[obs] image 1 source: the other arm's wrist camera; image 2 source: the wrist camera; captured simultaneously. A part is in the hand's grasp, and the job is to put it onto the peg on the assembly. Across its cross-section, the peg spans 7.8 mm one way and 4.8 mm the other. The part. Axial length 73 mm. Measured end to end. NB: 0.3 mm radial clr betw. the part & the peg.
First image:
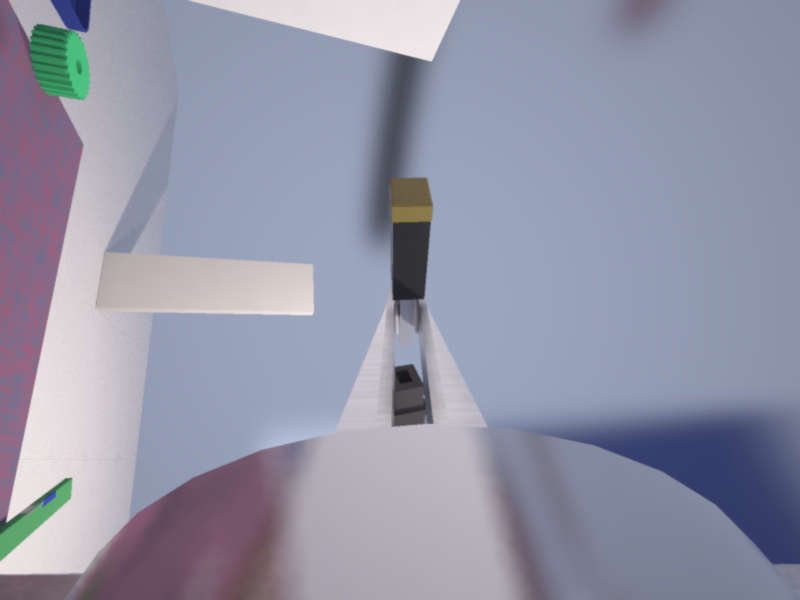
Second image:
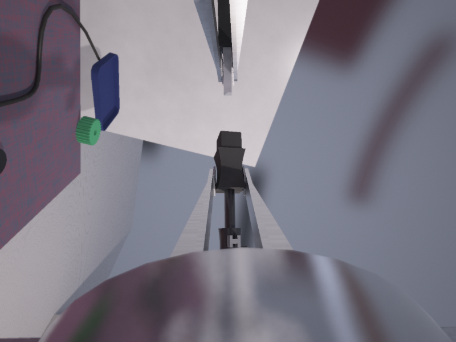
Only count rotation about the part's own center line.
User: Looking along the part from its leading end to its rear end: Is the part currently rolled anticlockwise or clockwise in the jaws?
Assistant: anticlockwise

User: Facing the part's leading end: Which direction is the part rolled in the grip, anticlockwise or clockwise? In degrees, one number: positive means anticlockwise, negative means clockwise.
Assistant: 11.0

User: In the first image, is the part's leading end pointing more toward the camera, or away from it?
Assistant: toward
